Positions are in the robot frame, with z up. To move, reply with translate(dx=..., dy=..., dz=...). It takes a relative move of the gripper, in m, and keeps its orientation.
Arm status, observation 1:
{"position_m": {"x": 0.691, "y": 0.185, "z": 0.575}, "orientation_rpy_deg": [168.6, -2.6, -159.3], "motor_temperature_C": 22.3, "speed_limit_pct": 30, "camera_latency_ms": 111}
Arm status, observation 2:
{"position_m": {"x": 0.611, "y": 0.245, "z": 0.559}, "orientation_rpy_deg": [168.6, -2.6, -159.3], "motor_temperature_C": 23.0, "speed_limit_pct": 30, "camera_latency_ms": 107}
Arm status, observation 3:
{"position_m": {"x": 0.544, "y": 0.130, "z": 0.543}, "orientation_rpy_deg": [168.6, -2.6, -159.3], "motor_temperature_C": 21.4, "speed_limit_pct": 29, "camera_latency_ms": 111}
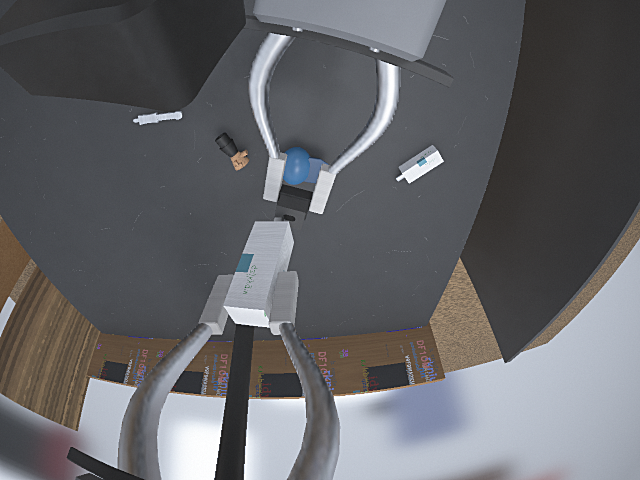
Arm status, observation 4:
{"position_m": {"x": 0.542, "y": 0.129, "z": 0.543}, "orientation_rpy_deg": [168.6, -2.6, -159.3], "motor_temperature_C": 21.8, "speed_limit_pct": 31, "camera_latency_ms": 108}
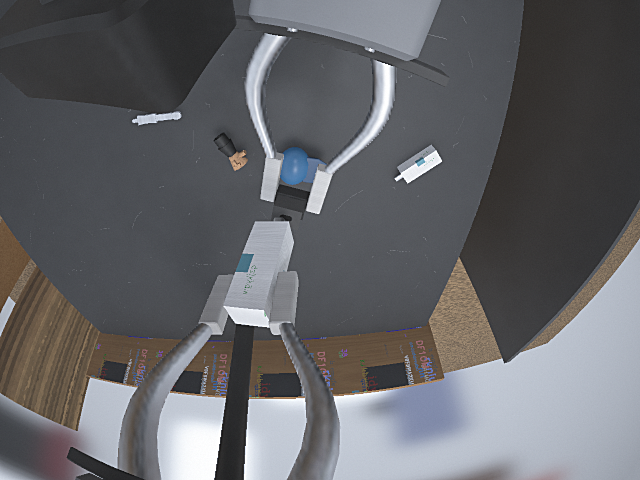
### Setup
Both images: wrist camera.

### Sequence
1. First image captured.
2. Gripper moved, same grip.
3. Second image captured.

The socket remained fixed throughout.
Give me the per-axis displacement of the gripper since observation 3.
{"x": -0.002, "y": -0.001, "z": 0.000}
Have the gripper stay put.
translate(dx=0.000, dy=0.000, dz=0.000)
